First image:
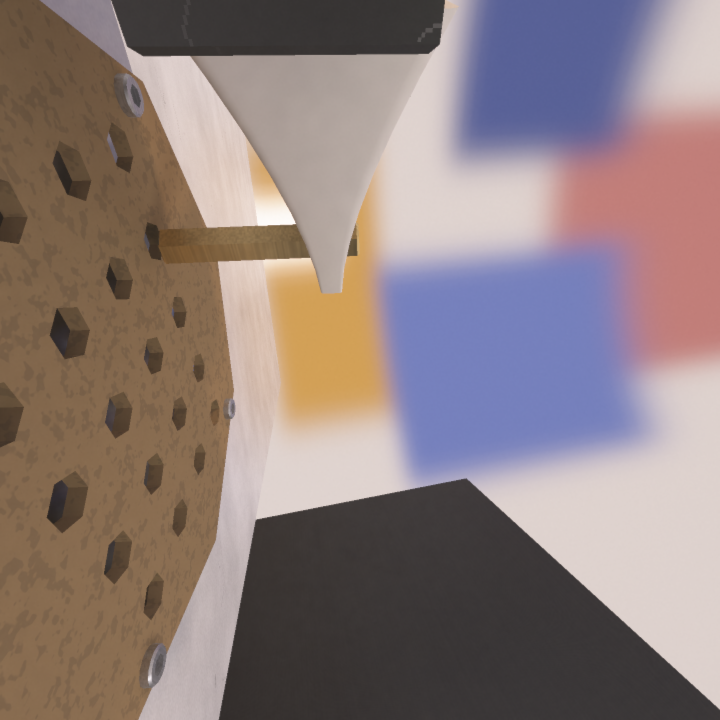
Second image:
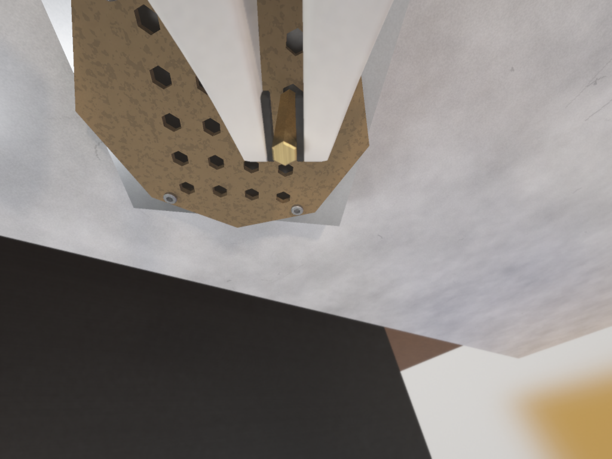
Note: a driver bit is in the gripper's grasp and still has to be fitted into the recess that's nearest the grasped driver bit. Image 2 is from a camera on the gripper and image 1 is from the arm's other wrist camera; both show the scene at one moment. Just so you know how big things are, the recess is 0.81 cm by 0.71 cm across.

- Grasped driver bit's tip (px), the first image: (165, 246)
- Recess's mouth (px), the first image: (154, 241)
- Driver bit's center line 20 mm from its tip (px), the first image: (262, 242)
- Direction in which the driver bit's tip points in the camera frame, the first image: [-1.00, 0.05, -0.02]
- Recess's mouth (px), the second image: (292, 95)
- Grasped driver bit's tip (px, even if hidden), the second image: (289, 99)
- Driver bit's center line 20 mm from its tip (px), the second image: (287, 122)
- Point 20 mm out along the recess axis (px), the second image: (290, 118)
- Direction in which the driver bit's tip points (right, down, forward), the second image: [0.00, -0.72, 0.70]
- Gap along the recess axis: 2 mm
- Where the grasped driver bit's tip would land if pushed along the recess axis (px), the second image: (290, 97)
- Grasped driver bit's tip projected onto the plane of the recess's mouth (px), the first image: (154, 247)

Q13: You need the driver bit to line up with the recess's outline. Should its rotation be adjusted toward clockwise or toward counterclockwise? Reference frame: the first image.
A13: It should be adjusted toward clockwise.

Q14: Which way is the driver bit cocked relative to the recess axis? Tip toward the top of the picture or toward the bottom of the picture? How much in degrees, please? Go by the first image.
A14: Down, 1°

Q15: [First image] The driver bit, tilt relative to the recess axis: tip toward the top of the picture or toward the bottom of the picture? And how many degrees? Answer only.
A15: Down, 1°
